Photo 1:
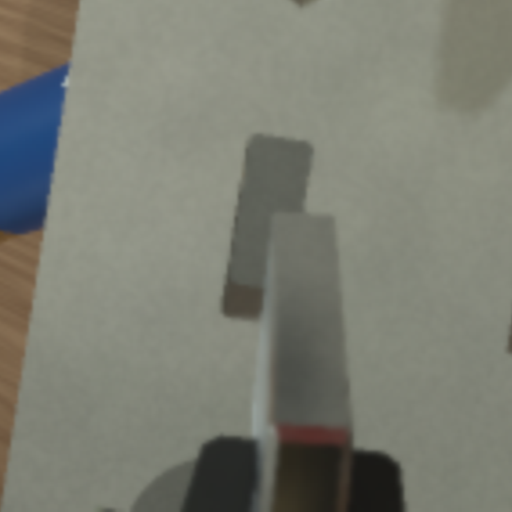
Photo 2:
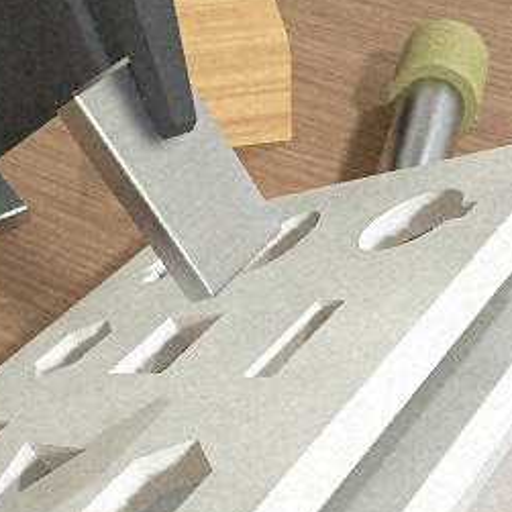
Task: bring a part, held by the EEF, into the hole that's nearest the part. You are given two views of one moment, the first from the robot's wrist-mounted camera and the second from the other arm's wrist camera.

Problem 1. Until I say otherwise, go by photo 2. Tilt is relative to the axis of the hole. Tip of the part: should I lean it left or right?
Left.

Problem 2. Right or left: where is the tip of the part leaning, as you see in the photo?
right

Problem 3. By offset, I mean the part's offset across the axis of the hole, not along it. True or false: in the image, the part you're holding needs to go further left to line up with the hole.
False

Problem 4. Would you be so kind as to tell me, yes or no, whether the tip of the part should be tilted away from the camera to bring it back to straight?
Yes

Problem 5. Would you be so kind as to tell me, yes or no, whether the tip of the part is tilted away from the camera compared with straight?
No

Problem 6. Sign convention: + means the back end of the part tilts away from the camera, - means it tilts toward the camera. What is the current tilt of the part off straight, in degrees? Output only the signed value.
+3

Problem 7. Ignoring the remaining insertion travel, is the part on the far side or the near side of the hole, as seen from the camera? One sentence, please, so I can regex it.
It is on the far side.

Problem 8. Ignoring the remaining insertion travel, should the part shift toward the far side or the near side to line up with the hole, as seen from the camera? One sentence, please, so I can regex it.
It should shift toward the near side.
